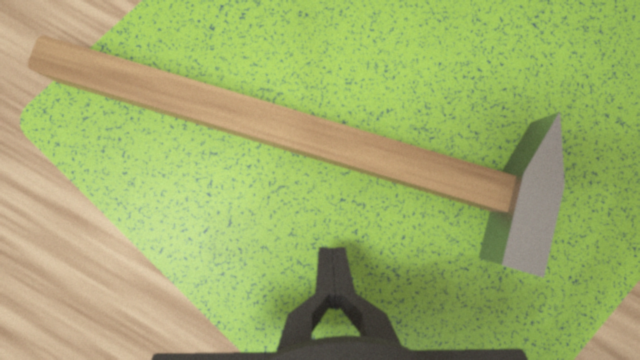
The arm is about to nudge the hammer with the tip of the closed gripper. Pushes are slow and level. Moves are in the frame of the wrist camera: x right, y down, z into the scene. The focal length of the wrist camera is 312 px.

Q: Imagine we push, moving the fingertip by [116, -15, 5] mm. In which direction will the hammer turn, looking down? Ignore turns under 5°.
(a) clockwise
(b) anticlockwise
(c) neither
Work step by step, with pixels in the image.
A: The push goes from [331, 254] to [564, 221].
In the image, it goes mostly right.
The center of mass is at [481, 191].
The push's line passes below the center of mass.
Pushing right, below the center of mass, turns it counterclockwise.
Answer: b
